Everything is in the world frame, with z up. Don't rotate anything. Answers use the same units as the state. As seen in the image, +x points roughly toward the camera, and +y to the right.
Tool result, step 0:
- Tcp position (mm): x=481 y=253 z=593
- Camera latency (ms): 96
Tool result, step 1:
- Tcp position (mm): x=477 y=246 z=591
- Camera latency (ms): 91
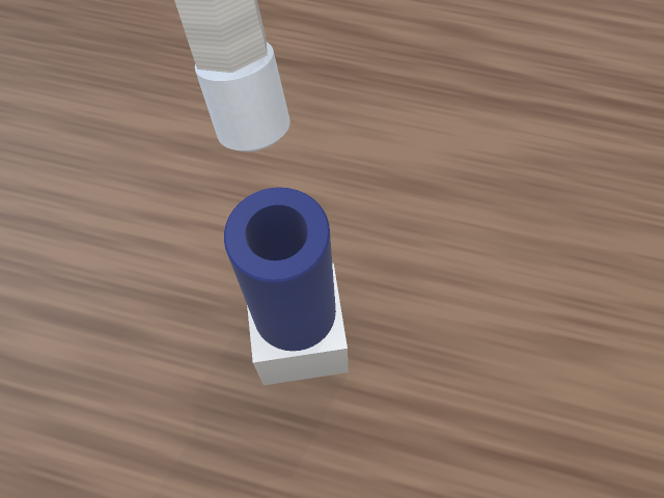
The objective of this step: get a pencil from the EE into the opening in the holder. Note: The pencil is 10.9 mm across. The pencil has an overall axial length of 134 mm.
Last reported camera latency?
91 ms
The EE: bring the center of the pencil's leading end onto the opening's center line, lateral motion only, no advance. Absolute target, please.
x=477 y=246 z=591
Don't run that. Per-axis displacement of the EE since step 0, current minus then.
x=-4 y=-7 z=-2
